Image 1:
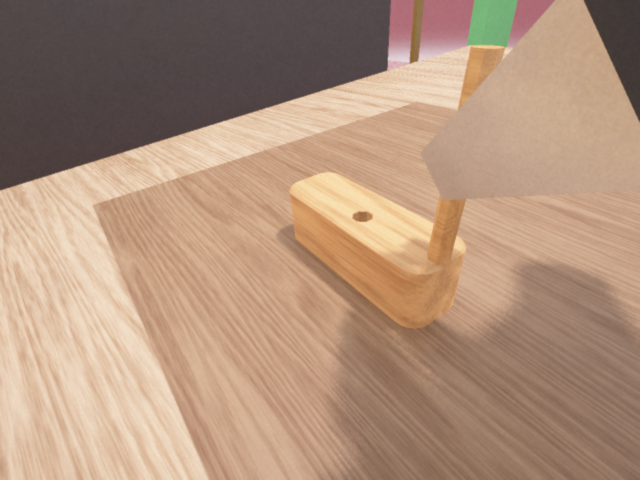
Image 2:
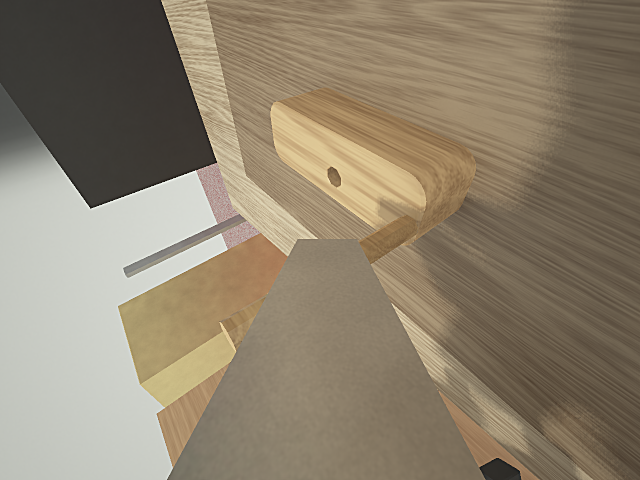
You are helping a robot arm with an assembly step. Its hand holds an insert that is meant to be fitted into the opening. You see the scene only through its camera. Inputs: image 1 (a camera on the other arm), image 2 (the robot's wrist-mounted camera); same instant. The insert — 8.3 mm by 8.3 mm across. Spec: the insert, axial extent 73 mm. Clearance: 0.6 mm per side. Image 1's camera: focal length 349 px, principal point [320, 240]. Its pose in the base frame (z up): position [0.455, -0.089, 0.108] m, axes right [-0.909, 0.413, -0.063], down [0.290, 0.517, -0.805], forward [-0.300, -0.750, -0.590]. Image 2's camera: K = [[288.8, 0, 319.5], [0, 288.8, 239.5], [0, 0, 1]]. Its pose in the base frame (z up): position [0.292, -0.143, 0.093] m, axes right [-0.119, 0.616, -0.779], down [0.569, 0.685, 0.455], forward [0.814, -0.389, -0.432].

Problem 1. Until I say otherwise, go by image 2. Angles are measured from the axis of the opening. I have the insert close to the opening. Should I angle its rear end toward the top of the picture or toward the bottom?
Bottom
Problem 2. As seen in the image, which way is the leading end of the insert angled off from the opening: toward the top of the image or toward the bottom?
bottom
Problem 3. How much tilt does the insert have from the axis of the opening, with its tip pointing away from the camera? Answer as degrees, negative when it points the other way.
3
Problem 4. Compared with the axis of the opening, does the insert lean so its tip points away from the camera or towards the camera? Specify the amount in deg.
3° away
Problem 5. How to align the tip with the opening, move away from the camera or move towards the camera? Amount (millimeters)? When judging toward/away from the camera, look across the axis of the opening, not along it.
28.8 mm away
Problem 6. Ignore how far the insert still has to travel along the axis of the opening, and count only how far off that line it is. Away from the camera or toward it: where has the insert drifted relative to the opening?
Toward it
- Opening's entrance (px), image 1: [362, 215]
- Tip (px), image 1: [438, 258]
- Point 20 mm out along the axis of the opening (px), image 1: [362, 177]
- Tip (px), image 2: [408, 225]
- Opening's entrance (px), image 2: [333, 177]
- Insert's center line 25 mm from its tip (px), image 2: [361, 254]
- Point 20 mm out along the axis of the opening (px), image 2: [298, 194]
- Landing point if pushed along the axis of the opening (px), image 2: [408, 225]
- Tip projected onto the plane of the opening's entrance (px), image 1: [438, 259]
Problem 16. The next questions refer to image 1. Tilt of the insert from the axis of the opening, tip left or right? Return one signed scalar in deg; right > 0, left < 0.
-3
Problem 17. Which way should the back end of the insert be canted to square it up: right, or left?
It should be canted left.
